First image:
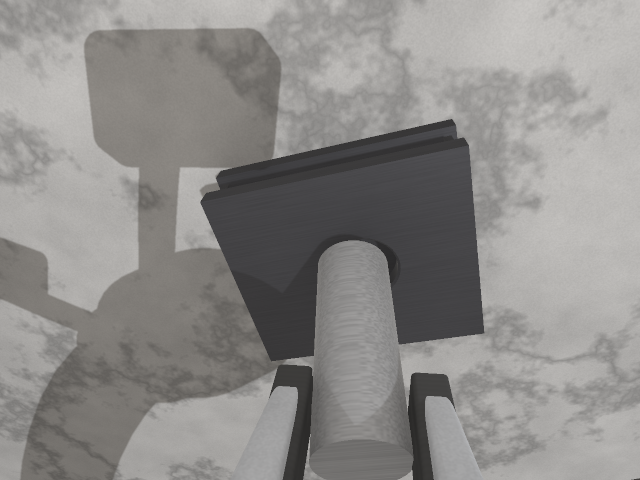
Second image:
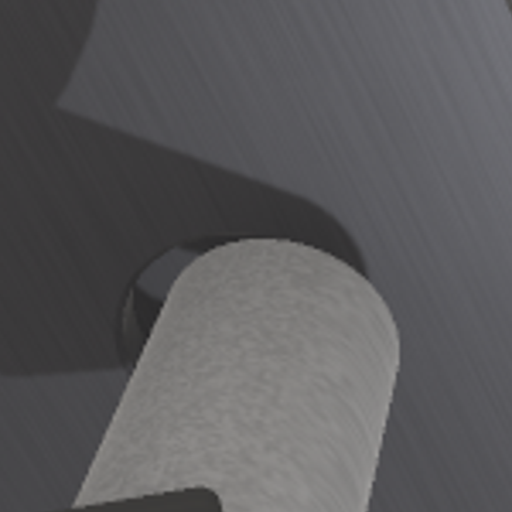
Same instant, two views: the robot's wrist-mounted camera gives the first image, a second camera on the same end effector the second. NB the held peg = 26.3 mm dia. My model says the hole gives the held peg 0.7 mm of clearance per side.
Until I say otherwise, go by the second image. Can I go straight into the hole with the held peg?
No. Swing the held peg's rear end 6 degrees right and 5 degrees towards the camera, pivoting on its leading end. Shift the held peg 4.5 mm left and 6.2 mm away from the camera. Then guide it straight in.
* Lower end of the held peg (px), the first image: [352, 267]
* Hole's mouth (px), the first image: [363, 269]
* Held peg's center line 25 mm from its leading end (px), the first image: [354, 318]
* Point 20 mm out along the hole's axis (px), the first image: [364, 302]
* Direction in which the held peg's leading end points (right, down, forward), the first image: [0.03, -0.64, 0.77]
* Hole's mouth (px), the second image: [237, 341]
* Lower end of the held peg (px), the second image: [278, 338]
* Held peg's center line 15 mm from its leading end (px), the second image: [250, 424]
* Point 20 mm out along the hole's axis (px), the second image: [218, 445]
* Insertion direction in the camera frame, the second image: [0.22, -0.47, 0.85]
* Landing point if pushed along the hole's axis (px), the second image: [283, 304]
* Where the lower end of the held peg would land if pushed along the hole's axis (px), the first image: [352, 256]
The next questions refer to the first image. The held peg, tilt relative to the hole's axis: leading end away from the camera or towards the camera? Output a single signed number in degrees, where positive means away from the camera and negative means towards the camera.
-7
